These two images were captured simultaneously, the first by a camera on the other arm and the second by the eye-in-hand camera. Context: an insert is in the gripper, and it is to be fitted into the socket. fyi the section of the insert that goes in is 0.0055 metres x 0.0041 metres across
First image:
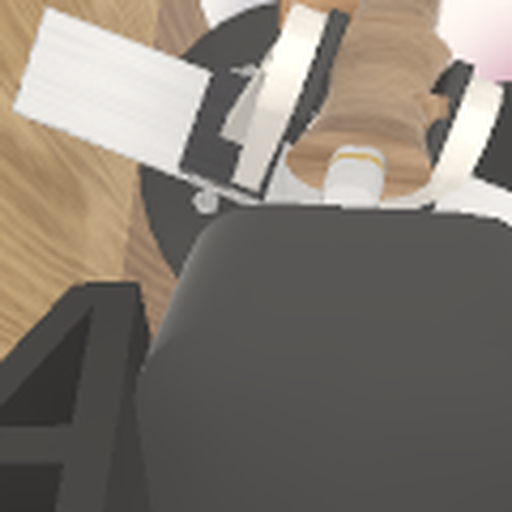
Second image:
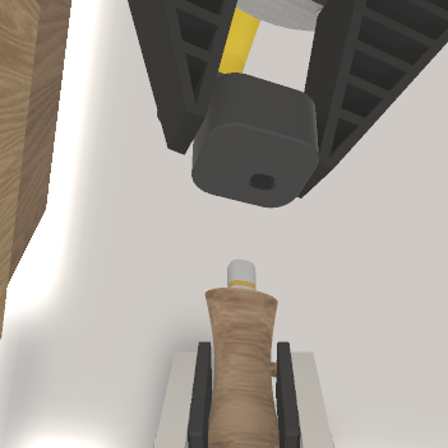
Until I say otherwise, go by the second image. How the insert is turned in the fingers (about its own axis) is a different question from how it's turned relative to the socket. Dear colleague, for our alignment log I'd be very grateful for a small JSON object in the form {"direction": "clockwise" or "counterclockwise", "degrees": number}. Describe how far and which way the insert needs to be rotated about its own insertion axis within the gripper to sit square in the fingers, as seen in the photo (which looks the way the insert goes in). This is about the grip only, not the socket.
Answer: {"direction": "counterclockwise", "degrees": 18}
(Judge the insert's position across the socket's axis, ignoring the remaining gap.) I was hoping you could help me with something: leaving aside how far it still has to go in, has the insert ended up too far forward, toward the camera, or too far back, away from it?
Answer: forward
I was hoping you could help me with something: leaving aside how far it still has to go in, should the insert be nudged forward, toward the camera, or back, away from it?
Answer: back
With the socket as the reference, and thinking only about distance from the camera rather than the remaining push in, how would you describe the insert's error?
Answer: Closer to the camera than the target
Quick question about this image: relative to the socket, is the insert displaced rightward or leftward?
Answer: It's displaced leftward.
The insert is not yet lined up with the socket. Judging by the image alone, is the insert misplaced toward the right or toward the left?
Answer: Toward the left
